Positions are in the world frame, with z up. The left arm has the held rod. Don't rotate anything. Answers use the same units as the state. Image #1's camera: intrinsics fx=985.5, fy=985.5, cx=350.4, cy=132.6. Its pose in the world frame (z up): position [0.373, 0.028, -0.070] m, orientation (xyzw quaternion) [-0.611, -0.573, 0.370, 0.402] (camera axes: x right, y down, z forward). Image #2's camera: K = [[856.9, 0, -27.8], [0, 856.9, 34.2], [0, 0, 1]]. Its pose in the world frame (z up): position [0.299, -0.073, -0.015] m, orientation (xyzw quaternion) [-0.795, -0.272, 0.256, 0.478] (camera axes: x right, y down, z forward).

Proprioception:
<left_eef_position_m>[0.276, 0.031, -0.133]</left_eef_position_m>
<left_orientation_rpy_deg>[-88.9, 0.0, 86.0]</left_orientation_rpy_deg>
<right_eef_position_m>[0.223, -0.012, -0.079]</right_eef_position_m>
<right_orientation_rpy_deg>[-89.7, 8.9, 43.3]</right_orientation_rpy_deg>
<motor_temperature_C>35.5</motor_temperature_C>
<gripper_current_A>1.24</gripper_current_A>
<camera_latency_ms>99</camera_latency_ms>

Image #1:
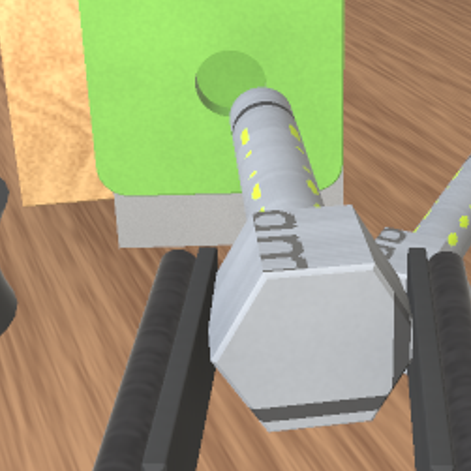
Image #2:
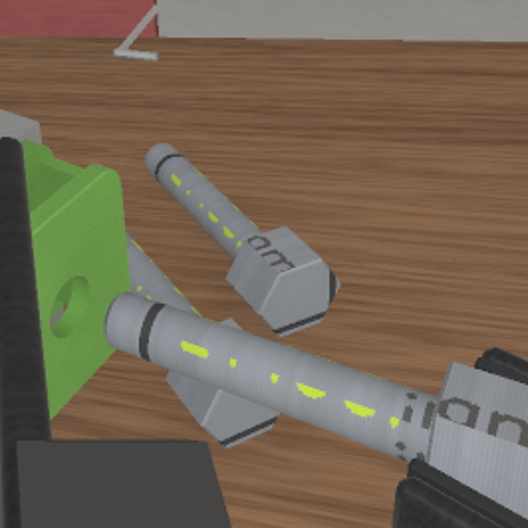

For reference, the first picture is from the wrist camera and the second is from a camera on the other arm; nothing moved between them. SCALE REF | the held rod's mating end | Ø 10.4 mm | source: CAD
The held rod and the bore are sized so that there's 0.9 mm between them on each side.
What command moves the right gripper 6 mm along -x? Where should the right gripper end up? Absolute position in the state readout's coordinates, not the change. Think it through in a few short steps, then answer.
Now at [0.223, -0.012, -0.079]
Move by [-0.006, 0.000, 0.000]
x: 0.223 - 0.006 = 0.217
y: -0.012 + 0.000 = -0.012
z: -0.079 + 0.000 = -0.079
Answer: [0.217, -0.012, -0.079]
